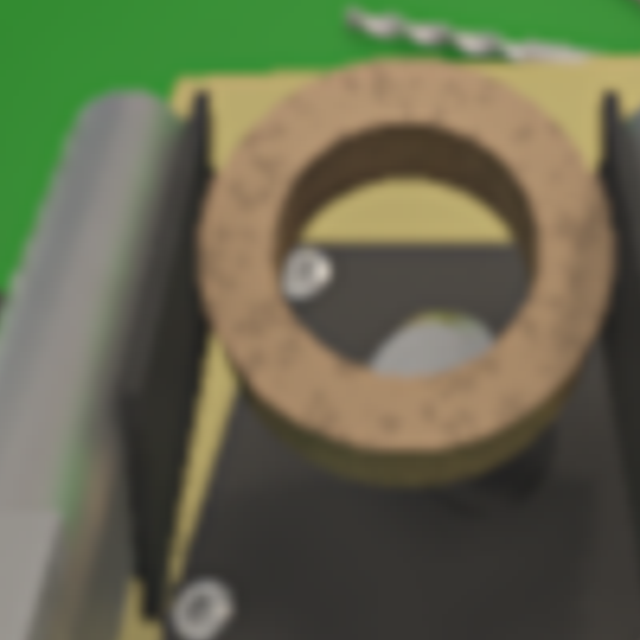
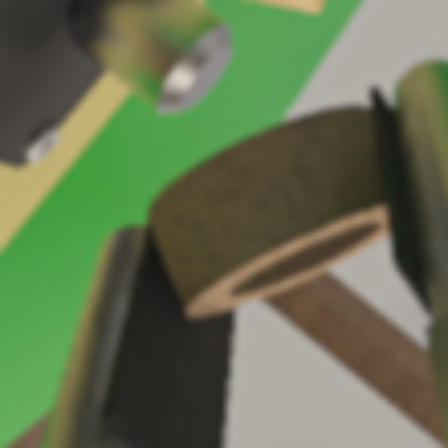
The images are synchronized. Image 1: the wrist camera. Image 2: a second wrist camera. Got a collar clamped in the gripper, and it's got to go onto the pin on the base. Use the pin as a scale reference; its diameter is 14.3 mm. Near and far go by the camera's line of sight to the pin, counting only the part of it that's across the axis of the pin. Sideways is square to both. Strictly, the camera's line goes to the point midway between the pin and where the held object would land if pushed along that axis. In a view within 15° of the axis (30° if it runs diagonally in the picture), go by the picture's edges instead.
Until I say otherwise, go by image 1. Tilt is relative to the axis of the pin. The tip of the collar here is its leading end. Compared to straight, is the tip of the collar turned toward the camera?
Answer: No
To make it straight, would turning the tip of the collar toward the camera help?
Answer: Yes
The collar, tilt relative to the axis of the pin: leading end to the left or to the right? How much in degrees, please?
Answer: 12° left
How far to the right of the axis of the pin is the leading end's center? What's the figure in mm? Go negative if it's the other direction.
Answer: 3.7
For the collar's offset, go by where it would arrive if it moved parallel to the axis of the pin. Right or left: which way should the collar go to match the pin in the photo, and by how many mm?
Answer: Left, 3.7 mm
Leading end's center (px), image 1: x=406, y=297
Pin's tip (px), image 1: x=420, y=374
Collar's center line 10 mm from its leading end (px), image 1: x=406, y=257
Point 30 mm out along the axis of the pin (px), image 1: x=263, y=210
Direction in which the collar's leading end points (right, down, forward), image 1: [-0.02, 0.44, 0.90]
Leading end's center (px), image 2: x=264, y=165
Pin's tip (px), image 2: x=206, y=78
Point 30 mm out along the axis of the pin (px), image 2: x=392, y=224
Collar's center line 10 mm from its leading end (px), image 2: x=296, y=236
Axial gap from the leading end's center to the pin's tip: 12.6 mm
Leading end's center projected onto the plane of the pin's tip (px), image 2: x=188, y=105
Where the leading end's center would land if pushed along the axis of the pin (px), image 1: x=464, y=361
